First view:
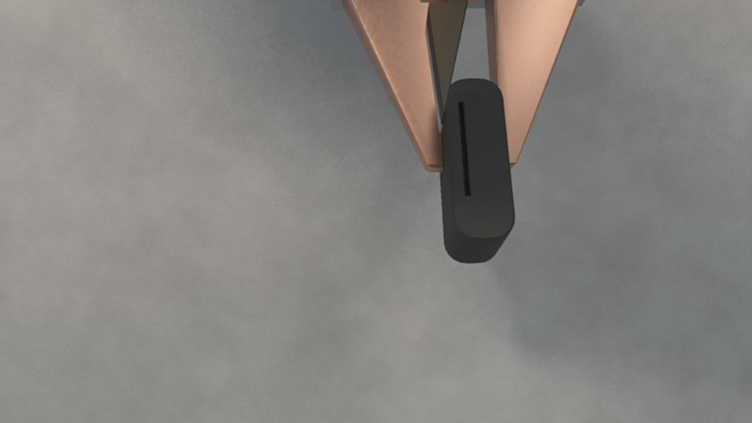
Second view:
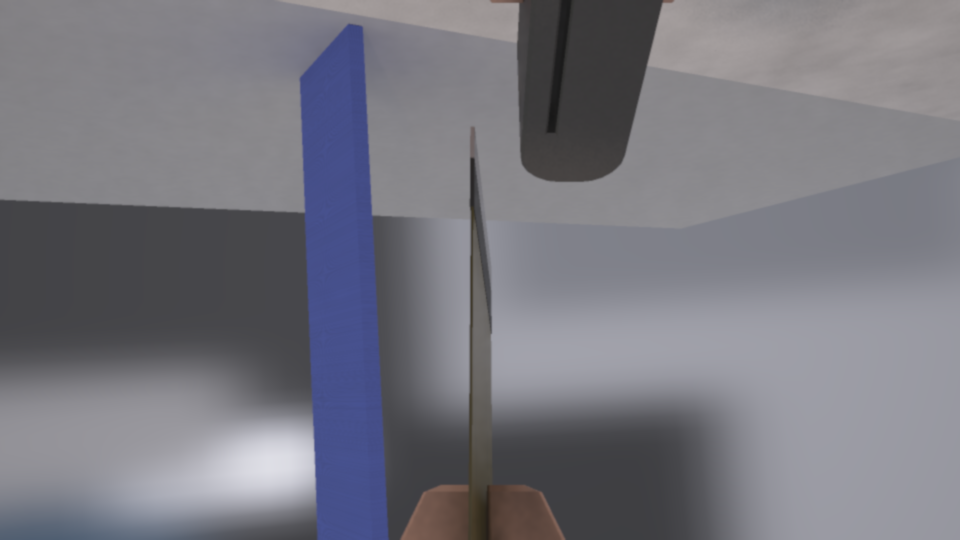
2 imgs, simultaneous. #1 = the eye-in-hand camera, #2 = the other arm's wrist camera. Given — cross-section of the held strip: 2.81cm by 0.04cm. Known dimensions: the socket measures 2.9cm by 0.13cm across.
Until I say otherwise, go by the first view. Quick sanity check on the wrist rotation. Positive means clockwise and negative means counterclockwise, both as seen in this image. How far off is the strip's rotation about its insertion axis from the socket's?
-4°
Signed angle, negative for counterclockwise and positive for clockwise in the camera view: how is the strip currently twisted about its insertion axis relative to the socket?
-4°
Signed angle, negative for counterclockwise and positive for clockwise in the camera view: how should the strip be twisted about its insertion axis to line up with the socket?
4°
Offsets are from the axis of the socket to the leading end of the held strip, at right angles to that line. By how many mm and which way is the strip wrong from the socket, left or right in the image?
11.9 mm left
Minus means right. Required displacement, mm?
-11.9 mm
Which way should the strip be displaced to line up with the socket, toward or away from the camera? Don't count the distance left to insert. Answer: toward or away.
toward
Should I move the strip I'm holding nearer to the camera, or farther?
I should move it nearer.
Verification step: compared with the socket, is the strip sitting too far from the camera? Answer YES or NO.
YES
